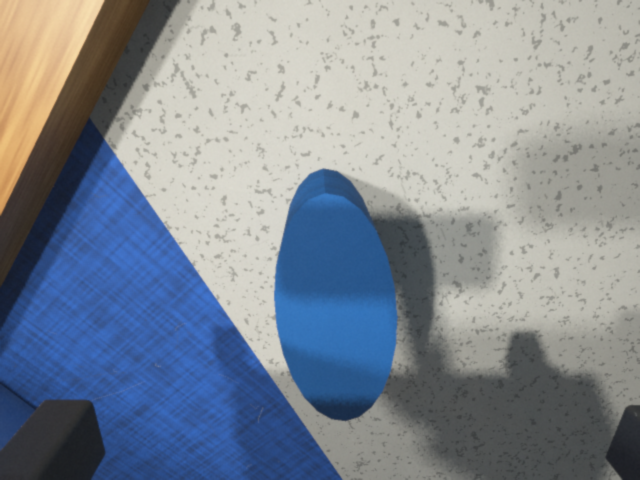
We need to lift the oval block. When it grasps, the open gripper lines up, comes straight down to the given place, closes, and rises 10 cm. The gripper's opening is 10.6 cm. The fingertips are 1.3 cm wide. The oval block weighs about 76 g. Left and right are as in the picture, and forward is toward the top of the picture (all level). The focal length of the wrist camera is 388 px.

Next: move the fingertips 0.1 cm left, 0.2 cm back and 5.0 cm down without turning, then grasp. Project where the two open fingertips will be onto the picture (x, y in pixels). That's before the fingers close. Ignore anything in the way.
(177, 306) and (501, 311)

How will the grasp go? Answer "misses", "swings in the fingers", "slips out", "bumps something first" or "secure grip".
secure grip

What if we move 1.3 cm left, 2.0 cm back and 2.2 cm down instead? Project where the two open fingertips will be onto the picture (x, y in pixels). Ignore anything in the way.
(111, 416) and (492, 419)

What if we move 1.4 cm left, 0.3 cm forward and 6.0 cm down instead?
(149, 279) and (454, 283)
